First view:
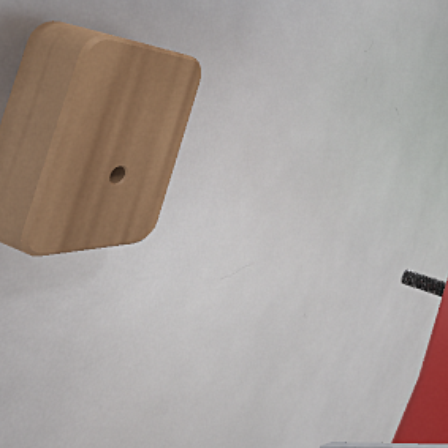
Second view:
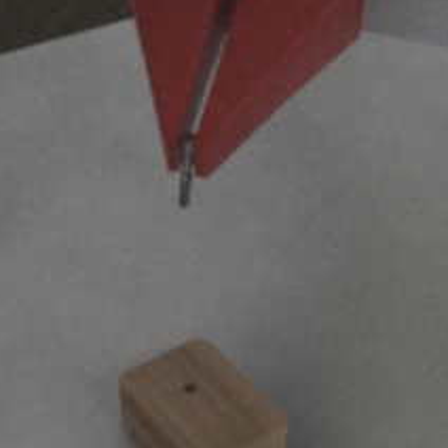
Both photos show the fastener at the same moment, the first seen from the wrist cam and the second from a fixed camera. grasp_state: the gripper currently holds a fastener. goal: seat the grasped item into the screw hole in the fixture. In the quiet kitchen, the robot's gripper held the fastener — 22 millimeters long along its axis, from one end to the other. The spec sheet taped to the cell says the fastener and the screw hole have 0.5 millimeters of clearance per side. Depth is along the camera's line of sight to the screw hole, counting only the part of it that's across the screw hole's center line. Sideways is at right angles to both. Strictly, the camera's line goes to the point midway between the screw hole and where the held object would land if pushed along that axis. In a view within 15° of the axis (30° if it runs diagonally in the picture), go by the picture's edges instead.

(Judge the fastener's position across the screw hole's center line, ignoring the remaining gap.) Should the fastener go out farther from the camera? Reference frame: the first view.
No
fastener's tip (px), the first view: (404, 276)
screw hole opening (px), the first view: (118, 175)
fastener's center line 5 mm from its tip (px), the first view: (427, 283)
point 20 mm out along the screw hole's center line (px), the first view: (188, 200)
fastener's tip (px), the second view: (183, 204)
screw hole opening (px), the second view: (188, 387)
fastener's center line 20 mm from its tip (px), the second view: (189, 141)
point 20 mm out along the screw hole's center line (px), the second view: (188, 342)
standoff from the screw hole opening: 72.6 mm
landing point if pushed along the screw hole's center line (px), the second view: (184, 389)
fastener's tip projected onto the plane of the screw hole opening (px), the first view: (124, 176)

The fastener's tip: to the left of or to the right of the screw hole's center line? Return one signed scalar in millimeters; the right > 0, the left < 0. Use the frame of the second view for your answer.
-1.4

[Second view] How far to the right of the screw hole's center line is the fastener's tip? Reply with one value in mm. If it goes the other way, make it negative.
-1.4
